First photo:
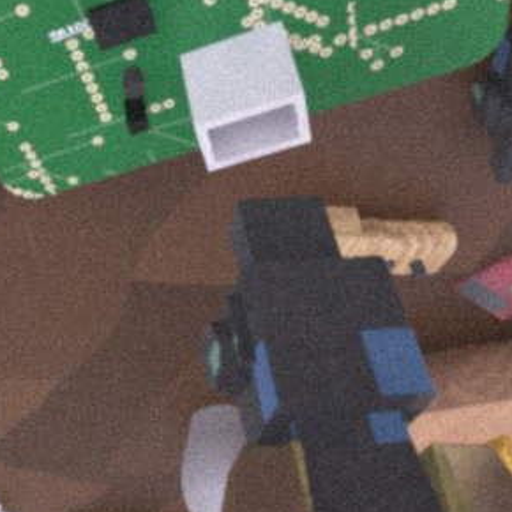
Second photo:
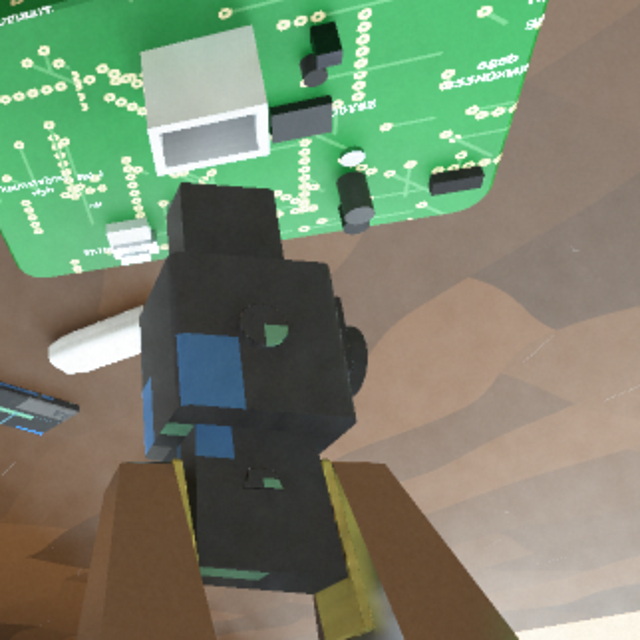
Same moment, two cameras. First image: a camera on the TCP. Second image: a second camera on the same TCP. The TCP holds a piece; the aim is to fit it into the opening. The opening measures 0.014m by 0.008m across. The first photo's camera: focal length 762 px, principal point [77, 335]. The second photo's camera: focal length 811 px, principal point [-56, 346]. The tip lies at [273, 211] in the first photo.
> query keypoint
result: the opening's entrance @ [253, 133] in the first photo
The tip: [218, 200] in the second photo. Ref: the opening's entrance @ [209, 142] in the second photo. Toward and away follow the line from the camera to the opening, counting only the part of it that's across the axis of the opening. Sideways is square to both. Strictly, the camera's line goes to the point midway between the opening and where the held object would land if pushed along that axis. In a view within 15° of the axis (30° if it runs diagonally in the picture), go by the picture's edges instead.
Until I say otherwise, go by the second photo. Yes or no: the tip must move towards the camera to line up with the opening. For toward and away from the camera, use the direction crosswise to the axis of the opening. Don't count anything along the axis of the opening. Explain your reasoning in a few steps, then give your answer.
The second photo: tip at [218, 200], opening at [209, 142]
The first photo: tip at [273, 211], opening at [253, 133]
Let g be the gap along the axis, d the offset away from the second photo's camera, and s the offset to the right in the second photo
s ≈ 0.1 mm
In the second photo it looks 8.3 mm out along the axis: 0.74 g + 0.67 d = 8.3
In the first photo it looks 12.1 mm out along the axis: 0.73 g - 0.69 d = 12.1
Solving: g = 13.8 mm, d = -2.9 mm
Answer: No
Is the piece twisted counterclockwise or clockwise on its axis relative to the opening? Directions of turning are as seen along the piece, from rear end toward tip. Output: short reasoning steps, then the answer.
Across its tip, its midline runs from [174, 197] to [261, 204]
Matched to the opening, that would run from [173, 207] to [264, 193]
So it's rolled about 22° clockwise
Answer: Clockwise
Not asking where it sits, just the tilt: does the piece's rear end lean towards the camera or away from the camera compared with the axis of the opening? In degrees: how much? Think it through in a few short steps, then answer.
Tip at [218, 200]
50 mm back along its center line: [255, 552]
If it were straight, that would be at [268, 551]
The difference has a component of 0.0 px towards the camera
At about 2.44 px/mm, that's 0.0 / 2.44 = 0.0 mm
Its rear end leans asin(0.0 / 50) = 0° that way
Answer: 0°
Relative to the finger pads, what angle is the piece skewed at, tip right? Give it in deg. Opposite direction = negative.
5
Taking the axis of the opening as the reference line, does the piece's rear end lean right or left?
Left
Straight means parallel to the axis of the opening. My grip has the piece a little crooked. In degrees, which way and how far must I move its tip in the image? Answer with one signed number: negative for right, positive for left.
2°
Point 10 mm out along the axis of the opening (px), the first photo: [265, 180]
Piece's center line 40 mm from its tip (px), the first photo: [344, 453]
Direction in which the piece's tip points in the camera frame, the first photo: [-0.09, -0.85, 0.52]
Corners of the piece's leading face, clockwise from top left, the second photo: [181, 182], [270, 188], [253, 218], [168, 211]
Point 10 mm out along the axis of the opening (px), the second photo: [216, 192]
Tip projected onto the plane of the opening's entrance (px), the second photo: [207, 128]
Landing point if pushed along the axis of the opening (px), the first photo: [256, 146]
